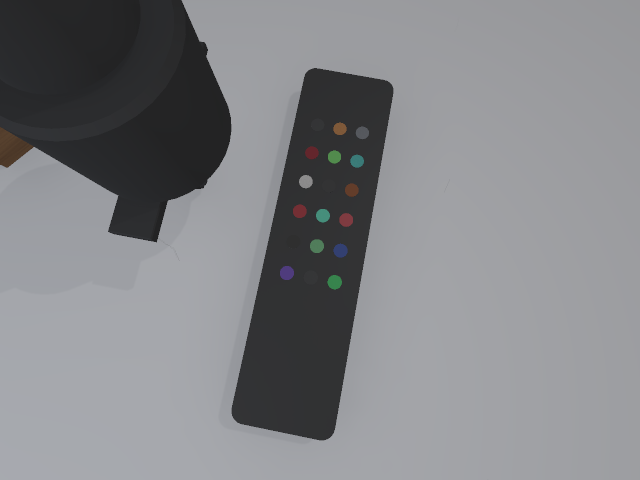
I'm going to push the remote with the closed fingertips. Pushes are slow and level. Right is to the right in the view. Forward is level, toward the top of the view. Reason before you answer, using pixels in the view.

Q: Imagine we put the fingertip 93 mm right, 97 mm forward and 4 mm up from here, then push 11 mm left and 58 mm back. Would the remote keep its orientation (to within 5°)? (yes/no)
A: Center of mass: [318, 241]
Path: [363, 15] to [345, 107]
The line of the push goes through the center of mass.
That leaves almost no lever to turn it.
Answer: yes
